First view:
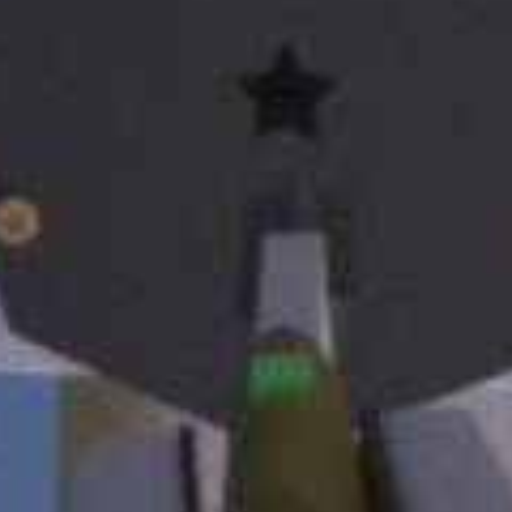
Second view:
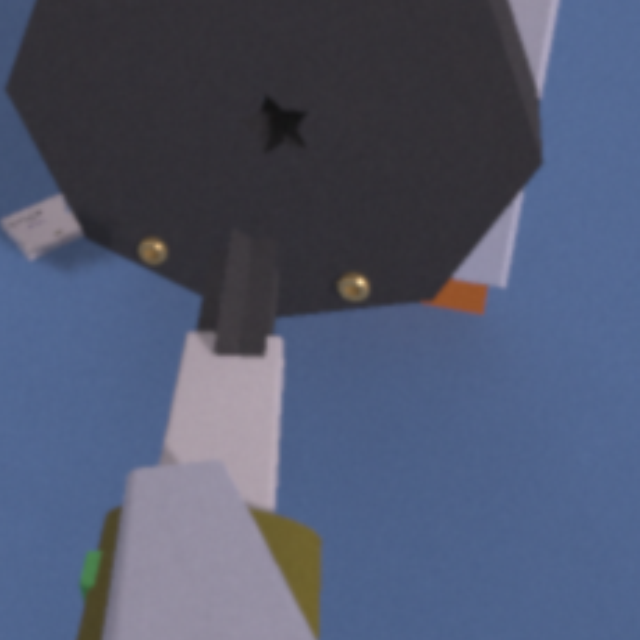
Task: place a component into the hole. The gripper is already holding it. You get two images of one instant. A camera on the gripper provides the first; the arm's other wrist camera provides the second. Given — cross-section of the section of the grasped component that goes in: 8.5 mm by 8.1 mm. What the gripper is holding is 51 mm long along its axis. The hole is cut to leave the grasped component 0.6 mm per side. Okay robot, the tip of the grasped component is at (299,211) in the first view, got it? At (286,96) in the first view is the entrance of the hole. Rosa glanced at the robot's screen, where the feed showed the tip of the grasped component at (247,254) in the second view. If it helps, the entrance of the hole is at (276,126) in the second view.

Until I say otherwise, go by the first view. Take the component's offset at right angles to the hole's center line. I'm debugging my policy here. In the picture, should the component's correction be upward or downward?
Upward

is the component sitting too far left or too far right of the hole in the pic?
too far right

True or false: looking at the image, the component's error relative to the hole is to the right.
True

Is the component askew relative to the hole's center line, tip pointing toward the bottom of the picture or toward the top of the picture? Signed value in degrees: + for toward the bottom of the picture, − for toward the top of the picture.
-7

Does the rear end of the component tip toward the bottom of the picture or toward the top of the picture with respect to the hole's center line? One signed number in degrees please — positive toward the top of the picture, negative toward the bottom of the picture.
-7

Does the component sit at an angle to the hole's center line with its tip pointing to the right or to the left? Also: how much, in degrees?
0 degrees
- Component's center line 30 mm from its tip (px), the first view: (296,428)
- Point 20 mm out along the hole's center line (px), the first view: (282,156)
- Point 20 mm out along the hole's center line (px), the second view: (247,215)
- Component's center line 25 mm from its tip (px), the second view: (223,431)
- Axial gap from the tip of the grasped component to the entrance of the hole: 29 mm
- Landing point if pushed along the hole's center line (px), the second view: (289,118)
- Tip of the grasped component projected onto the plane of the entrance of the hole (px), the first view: (301,115)

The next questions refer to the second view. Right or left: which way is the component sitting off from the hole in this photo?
right

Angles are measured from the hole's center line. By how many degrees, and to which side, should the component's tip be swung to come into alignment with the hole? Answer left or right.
6 degrees, right

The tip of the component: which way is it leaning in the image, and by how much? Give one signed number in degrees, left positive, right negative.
6°
